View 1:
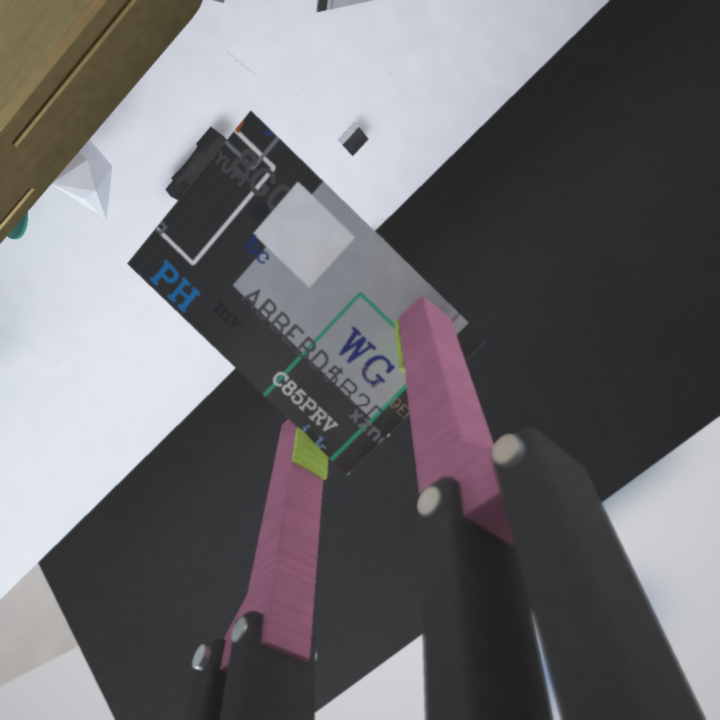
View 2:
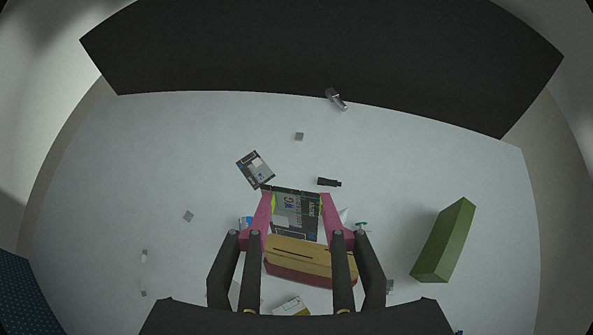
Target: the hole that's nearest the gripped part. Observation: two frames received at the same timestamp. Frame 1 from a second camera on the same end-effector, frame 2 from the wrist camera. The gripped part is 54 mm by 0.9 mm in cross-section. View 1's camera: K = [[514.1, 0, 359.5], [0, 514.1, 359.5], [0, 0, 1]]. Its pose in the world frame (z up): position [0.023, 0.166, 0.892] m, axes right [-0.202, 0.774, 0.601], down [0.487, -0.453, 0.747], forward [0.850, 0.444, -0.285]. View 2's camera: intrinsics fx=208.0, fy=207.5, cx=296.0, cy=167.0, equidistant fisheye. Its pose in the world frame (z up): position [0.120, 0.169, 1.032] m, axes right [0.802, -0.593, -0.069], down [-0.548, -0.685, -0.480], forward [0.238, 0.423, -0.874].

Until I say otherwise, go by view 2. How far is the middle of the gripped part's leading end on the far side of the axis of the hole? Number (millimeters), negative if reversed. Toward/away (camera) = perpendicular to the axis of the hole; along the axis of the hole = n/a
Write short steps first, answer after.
View 2: leading end at (293, 237), hole at (292, 253)
View 1: leading end at (186, 189), hole at (76, 68)
Let g be the gap along the axis, d the offset away from view 2's camera, and s the offset to the right in view 2
s ≈ 1.5 mm
In view 2 it looks 18.7 mm out along the axis: 0.4 g + 0.92 d - 0.01 s = 18.7
In view 1 it looks 34.8 mm out along the axis: 0.8 g + 0.53 d + 0.27 s = 34.8
Solving: g = 41.5 mm, d = 2.3 mm
=> +2.3

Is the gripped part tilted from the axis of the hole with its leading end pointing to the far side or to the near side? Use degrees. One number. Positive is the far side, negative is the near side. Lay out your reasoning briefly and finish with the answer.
If it were straight, the gripped part would be seen about 28° from end-on
It's seen about 29° from end-on
Its tail end leans 29 - 28 = 1° to the far side, so its leading end points to the near side
=> -1

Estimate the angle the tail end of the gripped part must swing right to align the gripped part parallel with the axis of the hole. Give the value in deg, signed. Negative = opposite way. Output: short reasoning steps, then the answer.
Leading end at (293, 237)
50 mm back along its center line: (291, 213)
If it were straight, that would be at (294, 213)
The difference has a component of 3.1 px left
At about 1.03 px/mm, that's 3.1 / 1.03 = 3.0 mm
Its tail end leans asin(3.0 / 50) = 3° that way, so its leading end points right
=> +3

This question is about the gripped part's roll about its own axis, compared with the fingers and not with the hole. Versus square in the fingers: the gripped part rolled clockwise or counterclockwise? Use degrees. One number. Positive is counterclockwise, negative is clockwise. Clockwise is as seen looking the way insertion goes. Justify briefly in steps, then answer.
Across its leading end, its midline runs from (273, 233) to (315, 241)
Square in the fingers, that would run from (272, 237) to (316, 236)
So it's rolled about 15° clockwise
=> -15

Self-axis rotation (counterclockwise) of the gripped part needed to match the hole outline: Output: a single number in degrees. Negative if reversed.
0

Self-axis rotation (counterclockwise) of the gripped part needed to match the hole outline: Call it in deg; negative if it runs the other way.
0
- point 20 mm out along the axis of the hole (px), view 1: (129, 125)
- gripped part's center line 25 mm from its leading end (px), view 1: (253, 254)
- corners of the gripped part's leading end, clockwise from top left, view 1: (247, 113), (248, 115), (131, 259), (129, 259)
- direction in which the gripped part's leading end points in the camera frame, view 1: [-0.72, -0.70, -0.02]
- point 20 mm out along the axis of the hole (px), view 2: (292, 247)
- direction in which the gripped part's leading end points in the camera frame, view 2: [0.04, 0.74, 0.67]
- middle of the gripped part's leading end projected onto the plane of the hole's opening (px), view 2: (293, 251)
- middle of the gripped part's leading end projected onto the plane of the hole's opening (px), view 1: (81, 75)

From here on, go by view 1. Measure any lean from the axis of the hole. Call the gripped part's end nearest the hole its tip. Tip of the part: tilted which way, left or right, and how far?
3° to the left

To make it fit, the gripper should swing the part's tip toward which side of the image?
Right
